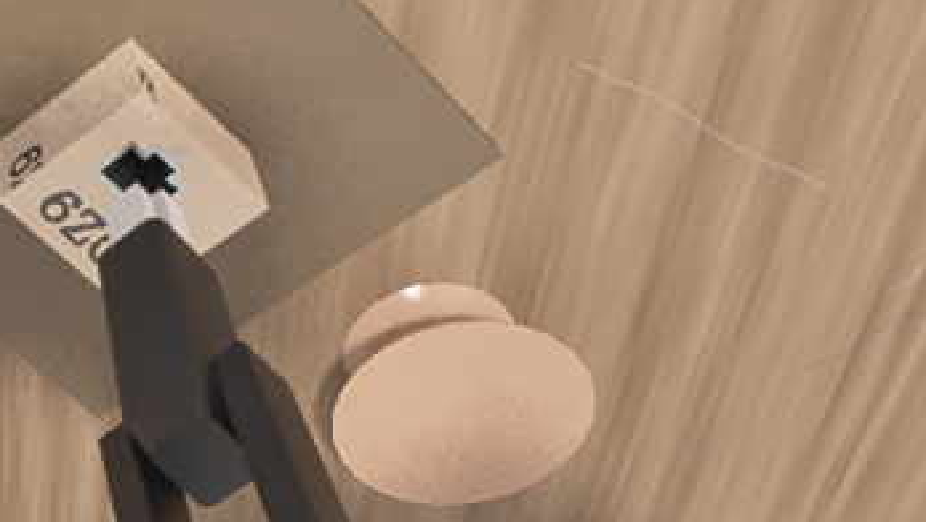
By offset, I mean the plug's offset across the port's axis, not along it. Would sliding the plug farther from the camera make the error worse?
No
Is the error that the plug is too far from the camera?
No
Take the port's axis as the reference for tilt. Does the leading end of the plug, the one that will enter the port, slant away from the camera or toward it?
away
